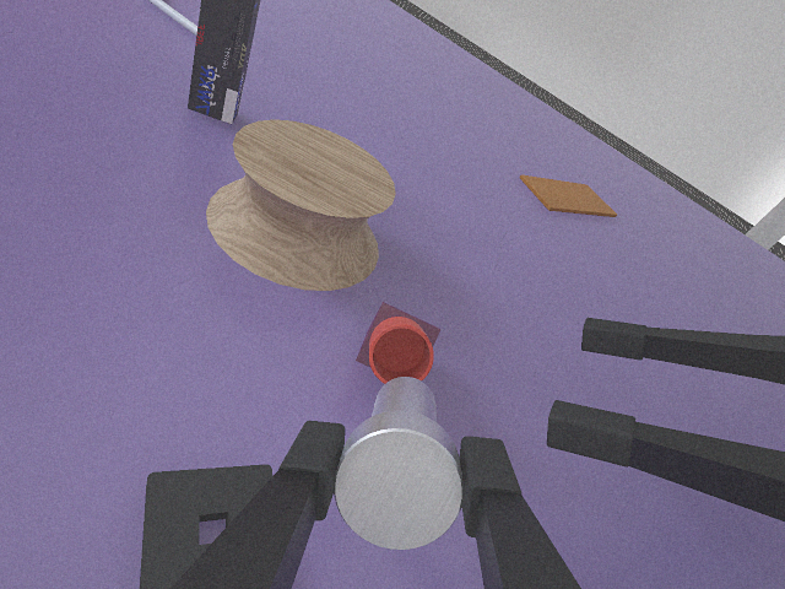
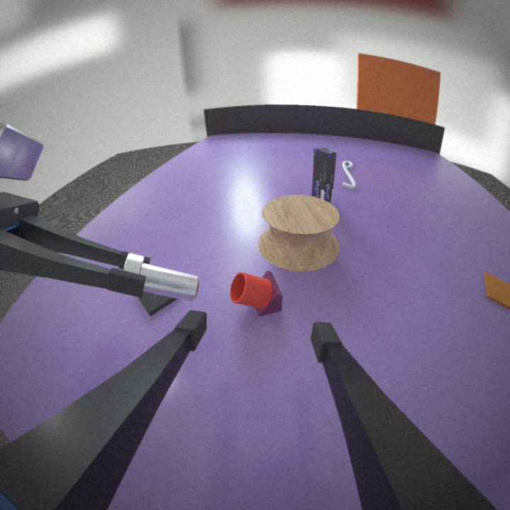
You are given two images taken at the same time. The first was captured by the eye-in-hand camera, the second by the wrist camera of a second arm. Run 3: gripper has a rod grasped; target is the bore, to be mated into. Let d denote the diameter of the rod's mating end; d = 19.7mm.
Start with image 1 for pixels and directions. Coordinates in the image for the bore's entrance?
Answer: (401, 356)
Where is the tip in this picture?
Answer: (405, 403)
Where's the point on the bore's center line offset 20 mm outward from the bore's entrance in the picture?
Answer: (404, 368)
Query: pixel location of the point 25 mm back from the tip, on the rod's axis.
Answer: (402, 436)
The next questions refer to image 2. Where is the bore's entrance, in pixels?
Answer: (237, 287)
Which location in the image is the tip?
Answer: (196, 288)
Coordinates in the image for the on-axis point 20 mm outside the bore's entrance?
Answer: (214, 281)
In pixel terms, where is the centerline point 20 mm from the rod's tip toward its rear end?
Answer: (170, 283)
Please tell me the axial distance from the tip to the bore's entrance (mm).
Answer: 31.9
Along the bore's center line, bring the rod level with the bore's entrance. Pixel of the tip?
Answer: (233, 297)
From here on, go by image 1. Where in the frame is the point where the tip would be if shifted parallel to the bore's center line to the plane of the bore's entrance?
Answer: (400, 379)
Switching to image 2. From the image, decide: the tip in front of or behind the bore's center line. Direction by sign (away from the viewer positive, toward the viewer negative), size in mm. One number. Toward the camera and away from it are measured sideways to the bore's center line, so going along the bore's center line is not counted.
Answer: 2.9
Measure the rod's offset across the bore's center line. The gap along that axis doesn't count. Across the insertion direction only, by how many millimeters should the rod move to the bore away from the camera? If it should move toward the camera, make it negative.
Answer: -2.9 mm
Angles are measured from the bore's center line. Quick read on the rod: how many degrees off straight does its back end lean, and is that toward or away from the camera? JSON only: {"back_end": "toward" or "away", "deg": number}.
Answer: {"back_end": "away", "deg": 6}
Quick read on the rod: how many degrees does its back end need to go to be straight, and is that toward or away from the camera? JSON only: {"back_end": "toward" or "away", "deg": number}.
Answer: {"back_end": "toward", "deg": 6}
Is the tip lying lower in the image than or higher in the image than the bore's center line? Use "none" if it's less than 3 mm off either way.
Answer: Lower
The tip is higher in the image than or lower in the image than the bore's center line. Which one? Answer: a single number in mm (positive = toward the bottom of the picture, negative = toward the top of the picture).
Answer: 8.7
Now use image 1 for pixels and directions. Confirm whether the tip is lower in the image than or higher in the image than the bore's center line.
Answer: Lower
